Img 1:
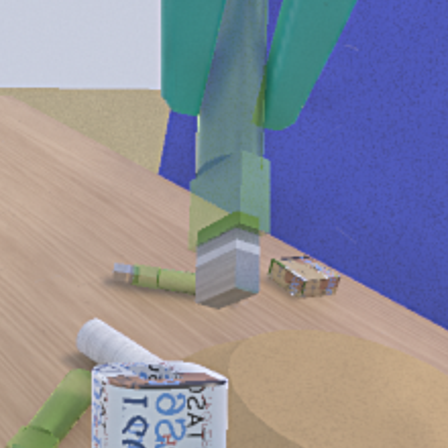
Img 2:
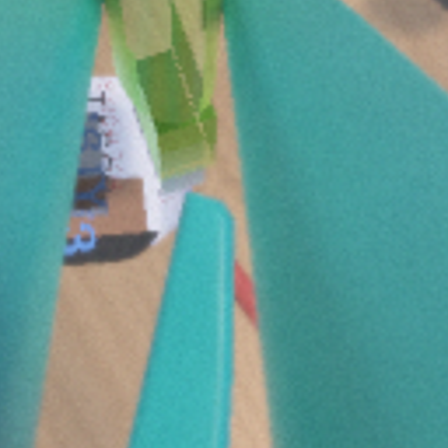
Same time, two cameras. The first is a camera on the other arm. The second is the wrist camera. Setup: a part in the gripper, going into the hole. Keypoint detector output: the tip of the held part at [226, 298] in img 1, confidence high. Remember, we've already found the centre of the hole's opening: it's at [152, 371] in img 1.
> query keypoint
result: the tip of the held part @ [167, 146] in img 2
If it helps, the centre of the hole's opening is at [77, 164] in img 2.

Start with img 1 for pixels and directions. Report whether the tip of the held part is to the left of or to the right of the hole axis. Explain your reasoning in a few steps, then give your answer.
Leading end at [226, 298], hole at [152, 371]
Gap along the axis ≈ 11.1 mm
Pushed straight in, it lands at [224, 366]
Its miss has a component of 71.6 px to the right
Scale that way ≈ 6.31 px/mm
Offset = 71.6 / 6.31 = 11.3 mm
=> Right

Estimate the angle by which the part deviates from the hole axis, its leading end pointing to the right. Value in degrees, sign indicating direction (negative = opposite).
-1

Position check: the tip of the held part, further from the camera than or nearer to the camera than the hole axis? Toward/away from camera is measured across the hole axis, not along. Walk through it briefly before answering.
Img 1: leading end at [226, 298], hole at [152, 371]
Img 2: leading end at [167, 146], hole at [77, 164]
Let g be the gap along the axis, d the offset away from img 1's camera, and s the offset to the right in img 1
s ≈ 11.3 mm
In img 1 it looks 11.9 mm out along the axis: 0.98 g + 0.18 d - 0.01 s = 11.9
In img 2 it looks 1.0 mm across the axis (down is positive): -0.84 d + 0.55 s = 1.0
Solving: g = 11.1 mm, d = 6.2 mm
=> Further

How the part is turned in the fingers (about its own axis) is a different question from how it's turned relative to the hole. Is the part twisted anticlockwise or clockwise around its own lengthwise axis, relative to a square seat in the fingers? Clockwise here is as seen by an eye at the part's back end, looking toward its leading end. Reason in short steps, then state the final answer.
Across its leading end, its midline runs from [214, 295] to [237, 302]
Square in the fingers, that would run from [212, 297] to [239, 300]
So it's rolled about 18° anticlockwise
=> Anticlockwise

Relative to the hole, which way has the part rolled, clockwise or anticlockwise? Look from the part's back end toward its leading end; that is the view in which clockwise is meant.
Anticlockwise

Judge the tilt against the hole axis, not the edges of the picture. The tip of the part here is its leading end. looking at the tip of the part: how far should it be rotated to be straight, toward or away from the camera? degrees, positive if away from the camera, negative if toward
+25°

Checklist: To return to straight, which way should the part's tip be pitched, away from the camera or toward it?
The tip should be pitched 25° away from the camera.
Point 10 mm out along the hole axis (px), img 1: [153, 308]
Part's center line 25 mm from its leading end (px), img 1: [229, 160]
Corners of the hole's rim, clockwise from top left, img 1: [122, 366], [159, 364], [185, 378], [145, 380]
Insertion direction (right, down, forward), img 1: [0.00, 0.99, 0.13]
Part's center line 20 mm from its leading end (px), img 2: [164, 73]
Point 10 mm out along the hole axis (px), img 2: [59, 170]
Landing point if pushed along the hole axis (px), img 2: [181, 141]

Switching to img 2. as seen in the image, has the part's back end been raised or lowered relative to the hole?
it's been raised.
